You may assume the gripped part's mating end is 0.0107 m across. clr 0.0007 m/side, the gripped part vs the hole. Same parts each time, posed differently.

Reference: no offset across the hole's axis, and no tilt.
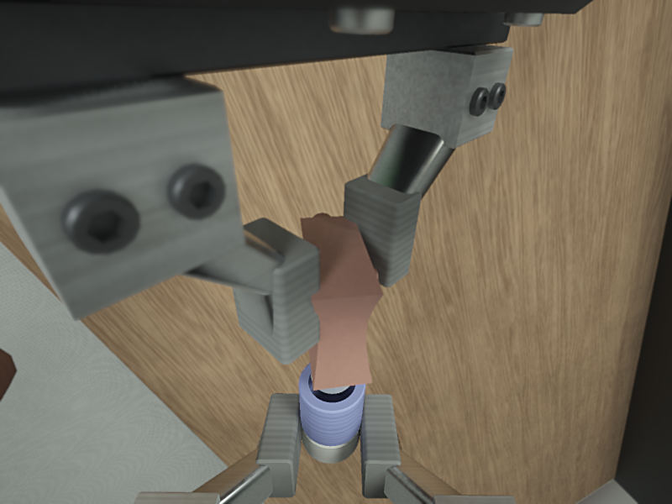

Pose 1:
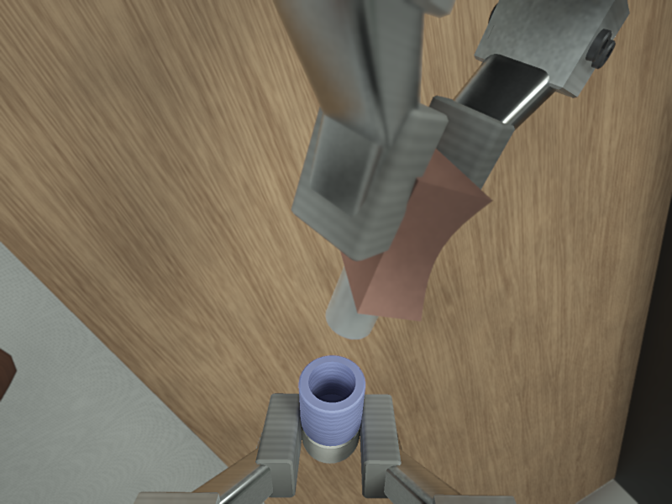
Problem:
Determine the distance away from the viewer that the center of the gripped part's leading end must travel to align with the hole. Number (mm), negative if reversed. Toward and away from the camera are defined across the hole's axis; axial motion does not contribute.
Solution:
1.2
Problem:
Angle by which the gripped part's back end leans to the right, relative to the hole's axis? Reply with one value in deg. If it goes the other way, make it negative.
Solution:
16
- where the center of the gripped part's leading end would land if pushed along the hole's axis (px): (344, 385)
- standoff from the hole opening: 22.8 mm

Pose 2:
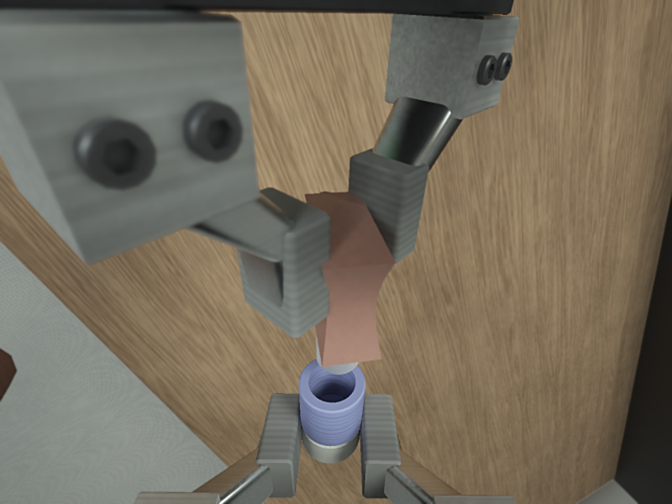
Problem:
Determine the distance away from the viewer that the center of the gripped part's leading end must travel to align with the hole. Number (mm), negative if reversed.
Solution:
-1.7
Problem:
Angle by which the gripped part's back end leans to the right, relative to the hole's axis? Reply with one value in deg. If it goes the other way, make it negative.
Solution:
0
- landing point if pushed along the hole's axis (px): (337, 375)
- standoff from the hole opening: 7.3 mm
